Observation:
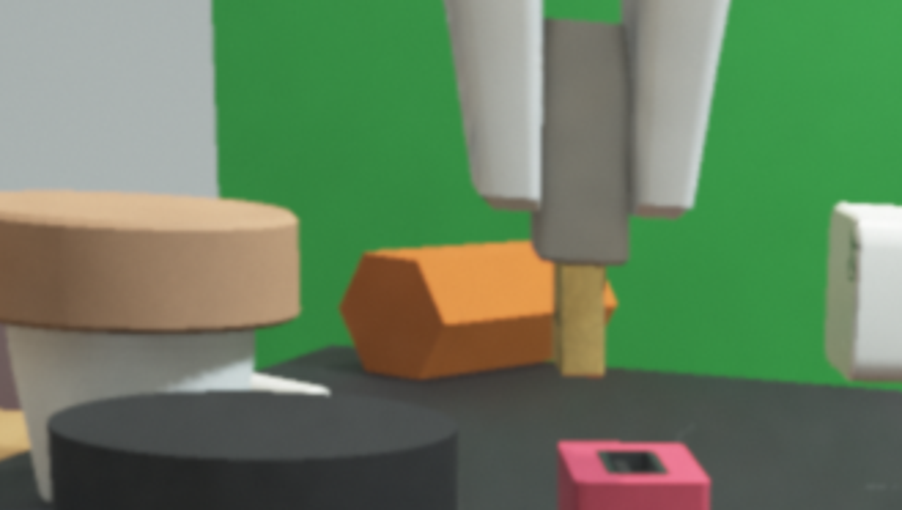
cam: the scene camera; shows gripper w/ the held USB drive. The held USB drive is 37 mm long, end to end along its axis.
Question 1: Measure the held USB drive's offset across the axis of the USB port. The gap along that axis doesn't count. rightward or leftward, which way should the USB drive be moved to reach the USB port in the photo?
rightward
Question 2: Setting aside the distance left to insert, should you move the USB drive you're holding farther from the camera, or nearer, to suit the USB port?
Nearer
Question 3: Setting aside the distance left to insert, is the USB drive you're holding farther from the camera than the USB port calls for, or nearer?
Farther
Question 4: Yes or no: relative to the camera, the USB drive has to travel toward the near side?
Yes
